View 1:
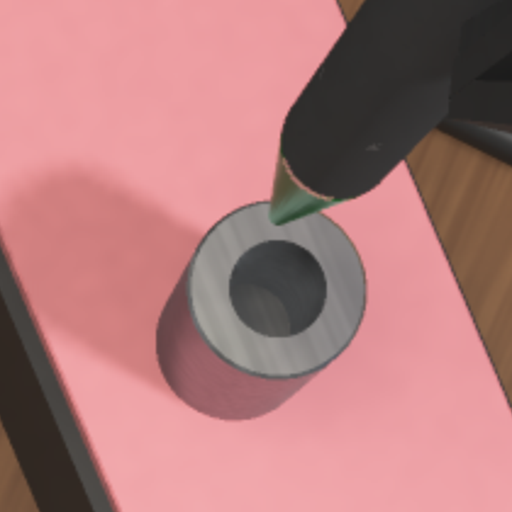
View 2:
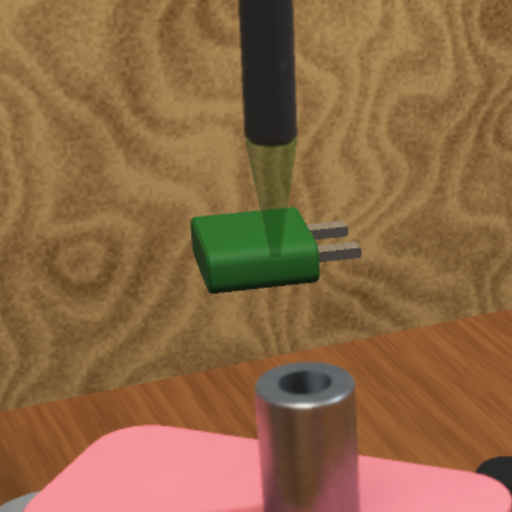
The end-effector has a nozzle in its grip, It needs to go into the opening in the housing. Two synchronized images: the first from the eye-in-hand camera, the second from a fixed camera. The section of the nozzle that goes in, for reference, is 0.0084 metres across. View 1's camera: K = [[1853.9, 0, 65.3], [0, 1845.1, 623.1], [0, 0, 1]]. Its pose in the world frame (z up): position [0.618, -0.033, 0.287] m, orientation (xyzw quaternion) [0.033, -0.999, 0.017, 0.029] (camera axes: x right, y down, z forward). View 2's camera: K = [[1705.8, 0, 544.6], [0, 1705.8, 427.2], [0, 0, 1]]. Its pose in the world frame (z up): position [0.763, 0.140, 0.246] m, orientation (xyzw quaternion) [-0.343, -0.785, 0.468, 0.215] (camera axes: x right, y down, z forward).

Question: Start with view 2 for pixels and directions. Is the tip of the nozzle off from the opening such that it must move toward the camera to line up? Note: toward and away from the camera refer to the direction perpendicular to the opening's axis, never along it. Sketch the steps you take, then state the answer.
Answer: View 2: leading end at (275, 255), opening at (304, 382)
View 1: leading end at (278, 215), opening at (278, 288)
Let g be the gap along the axis, d the offset away from view 2's camera, and s the offset to the right in view 2
s ≈ -3.7 mm
In view 2 it looks 21.7 mm out along the axis: 0.9 g + 0.44 d = 21.7
In view 1 it looks 4.6 mm out along the axis: 0.27 g + 0.96 d - 0.06 s = 4.6
Solving: g = 25.4 mm, d = -2.6 mm
=> no

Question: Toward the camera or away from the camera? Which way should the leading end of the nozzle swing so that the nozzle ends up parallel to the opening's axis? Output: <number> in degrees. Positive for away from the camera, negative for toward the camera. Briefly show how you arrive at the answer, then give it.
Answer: If it were straight, the nozzle would be seen about 68° from end-on
It's seen about 70° from end-on
Its tail end leans 70 - 68 = 2° away from the camera, so its leading end points toward the camera
=> 2

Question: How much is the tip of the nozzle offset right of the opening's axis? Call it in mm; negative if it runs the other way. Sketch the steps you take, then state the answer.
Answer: Leading end at (275, 255), opening at (304, 382)
Gap along the axis ≈ 25.5 mm
Pushed straight in, it lands at (284, 390)
Its miss has a component of 21.2 px left
Scale that way ≈ 5.7 px/mm
Offset = 21.2 / 5.7 = 3.7 mm
=> -3.7
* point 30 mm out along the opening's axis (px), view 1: (341, 210)
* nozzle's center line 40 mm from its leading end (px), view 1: (413, 49)
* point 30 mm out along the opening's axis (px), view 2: (295, 224)
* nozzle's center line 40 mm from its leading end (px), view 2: (266, 19)
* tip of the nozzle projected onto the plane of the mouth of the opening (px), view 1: (232, 281)
